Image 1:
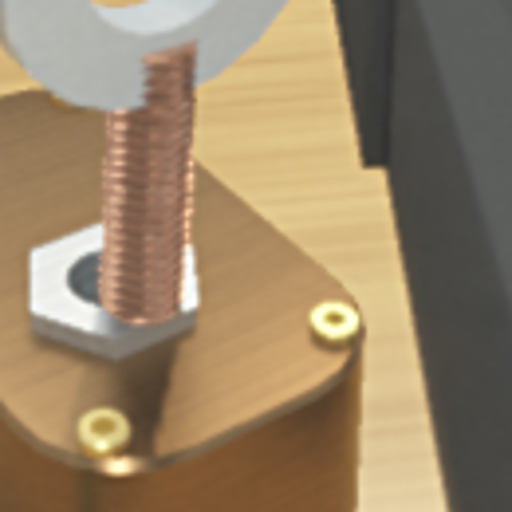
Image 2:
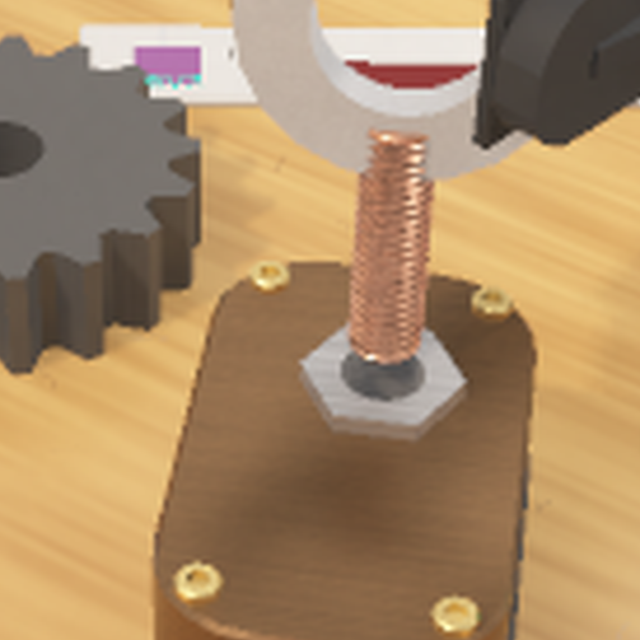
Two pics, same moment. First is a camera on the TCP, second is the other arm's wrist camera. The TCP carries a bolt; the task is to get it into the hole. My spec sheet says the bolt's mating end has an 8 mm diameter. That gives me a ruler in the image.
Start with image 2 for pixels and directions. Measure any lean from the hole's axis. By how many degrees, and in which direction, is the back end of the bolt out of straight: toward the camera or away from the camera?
2°, away from the camera

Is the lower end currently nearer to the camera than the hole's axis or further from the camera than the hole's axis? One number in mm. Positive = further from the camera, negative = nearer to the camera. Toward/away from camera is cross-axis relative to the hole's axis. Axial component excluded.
5
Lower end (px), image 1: [142, 299]
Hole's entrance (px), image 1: [113, 277]
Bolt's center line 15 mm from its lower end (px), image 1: [148, 159]
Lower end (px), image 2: [384, 341]
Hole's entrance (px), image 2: [383, 372]
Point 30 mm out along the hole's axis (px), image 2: [404, 135]
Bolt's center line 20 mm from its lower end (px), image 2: [395, 184]
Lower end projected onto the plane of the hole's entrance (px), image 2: [384, 344]
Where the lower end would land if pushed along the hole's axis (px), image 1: [142, 301]

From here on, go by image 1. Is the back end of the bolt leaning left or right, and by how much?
Right, 2°
